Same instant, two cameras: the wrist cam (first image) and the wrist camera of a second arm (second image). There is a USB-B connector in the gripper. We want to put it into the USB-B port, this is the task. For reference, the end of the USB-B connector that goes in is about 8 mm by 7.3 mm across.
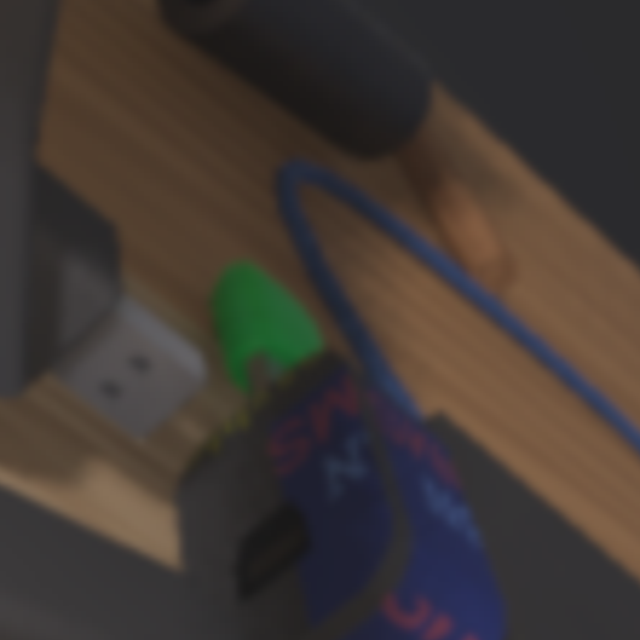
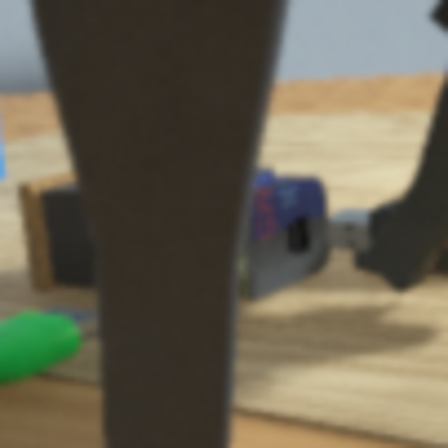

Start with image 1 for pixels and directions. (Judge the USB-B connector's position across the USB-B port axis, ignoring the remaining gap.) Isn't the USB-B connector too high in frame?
Yes
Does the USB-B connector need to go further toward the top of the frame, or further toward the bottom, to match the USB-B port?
Further toward the bottom
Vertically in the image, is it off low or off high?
High
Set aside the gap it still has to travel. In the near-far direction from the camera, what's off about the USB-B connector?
It's too far from the camera.
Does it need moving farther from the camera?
No.
